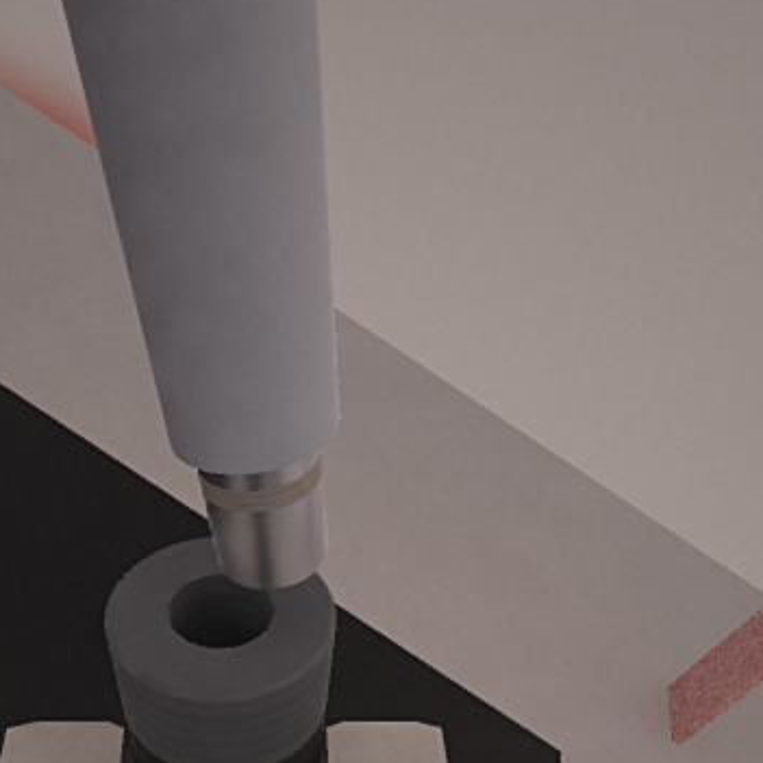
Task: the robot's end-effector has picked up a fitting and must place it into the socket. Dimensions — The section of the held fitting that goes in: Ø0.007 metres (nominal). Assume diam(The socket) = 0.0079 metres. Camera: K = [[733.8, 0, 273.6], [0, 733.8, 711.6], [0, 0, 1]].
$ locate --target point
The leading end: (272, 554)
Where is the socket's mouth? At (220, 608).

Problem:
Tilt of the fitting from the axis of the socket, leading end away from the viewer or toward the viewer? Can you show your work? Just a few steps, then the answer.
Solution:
If it were straight, the fitting would be seen about 50° from end-on
It's seen about 53° from end-on
Its tail end leans 53 - 50 = 3° away from the viewer, so its leading end points toward the viewer
=> Toward
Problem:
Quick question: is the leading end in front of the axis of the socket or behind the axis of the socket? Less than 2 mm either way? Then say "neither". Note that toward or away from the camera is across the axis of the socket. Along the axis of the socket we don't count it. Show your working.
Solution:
Leading end at (272, 554), socket at (220, 608)
Gap along the axis ≈ 8.2 mm
Pushed straight in, it lands at (271, 643)
Its miss has a component of 36.5 px toward the viewer
Scale that way ≈ 9.8 px/mm
Offset = 36.5 / 9.8 = 3.7 mm
=> In front
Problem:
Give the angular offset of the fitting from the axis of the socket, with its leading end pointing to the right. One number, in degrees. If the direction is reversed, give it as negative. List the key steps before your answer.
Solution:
Leading end at (272, 554)
20 mm back along its center line: (216, 176)
If it were straight, that would be at (280, 179)
The difference has a component of 63.5 px to the left
At about 23.77 px/mm, that's 63.5 / 23.77 = 2.7 mm
Its tail end leans asin(2.7 / 20) = 8° that way, so its leading end points to the right
=> +8
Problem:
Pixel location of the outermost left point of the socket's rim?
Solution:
(167, 608)
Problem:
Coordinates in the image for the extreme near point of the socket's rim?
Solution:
(220, 646)
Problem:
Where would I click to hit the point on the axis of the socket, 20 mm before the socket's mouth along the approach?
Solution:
(205, 337)
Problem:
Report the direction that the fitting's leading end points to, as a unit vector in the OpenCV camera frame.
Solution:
[0.12, 0.64, 0.76]
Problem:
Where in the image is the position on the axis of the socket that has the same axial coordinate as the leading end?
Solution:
(215, 518)
